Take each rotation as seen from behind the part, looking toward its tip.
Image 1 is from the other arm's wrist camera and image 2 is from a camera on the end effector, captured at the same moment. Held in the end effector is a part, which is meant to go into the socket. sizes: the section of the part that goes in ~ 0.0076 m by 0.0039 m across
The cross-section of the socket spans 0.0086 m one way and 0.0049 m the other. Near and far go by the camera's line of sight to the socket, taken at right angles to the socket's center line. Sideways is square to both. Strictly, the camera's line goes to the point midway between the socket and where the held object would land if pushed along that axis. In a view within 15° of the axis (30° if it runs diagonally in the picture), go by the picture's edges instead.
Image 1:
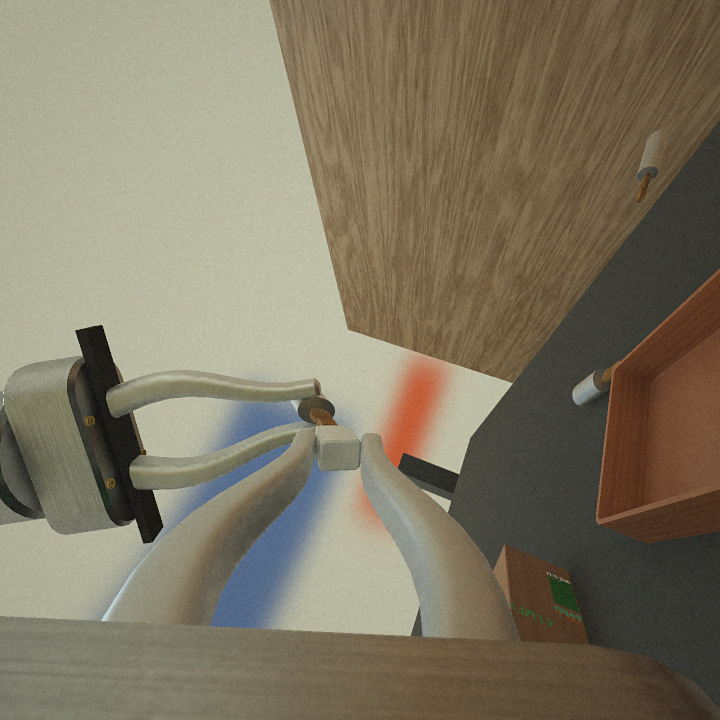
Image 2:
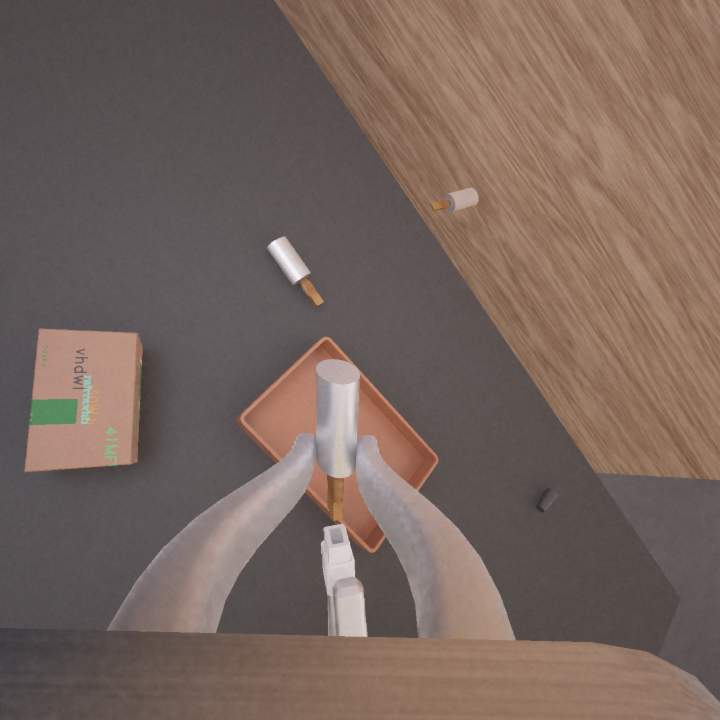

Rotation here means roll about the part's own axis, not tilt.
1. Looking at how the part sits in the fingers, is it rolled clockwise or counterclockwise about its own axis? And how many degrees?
21.5° counterclockwise
